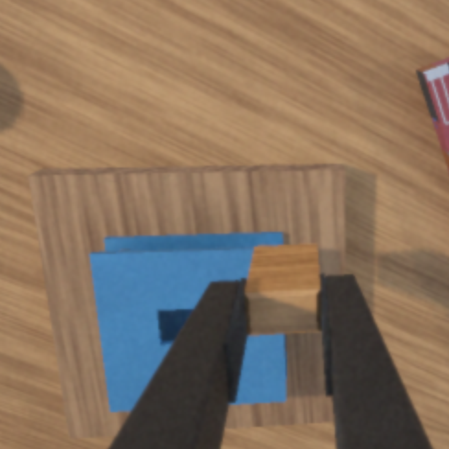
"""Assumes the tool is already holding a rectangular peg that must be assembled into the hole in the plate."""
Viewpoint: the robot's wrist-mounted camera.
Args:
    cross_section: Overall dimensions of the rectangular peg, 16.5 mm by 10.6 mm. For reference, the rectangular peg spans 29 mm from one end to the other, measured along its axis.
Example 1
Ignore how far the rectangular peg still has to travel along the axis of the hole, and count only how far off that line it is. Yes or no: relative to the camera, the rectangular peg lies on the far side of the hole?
No
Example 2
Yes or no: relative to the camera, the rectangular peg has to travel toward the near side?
No
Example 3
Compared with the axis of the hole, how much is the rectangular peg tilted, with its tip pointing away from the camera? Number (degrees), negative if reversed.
0
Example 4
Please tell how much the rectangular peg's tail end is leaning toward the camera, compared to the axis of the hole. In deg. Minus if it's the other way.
0
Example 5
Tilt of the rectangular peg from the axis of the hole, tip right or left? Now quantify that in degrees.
0°
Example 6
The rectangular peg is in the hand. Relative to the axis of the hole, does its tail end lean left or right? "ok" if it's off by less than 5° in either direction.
ok
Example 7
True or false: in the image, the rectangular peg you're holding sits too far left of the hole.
False
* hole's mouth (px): (189, 326)
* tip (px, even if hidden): (287, 261)
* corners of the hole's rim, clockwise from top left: (156, 310), (218, 307), (220, 341), (160, 344)
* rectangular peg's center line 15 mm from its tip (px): (285, 286)
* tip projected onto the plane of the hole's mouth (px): (287, 253)
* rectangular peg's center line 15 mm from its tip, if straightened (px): (285, 286)
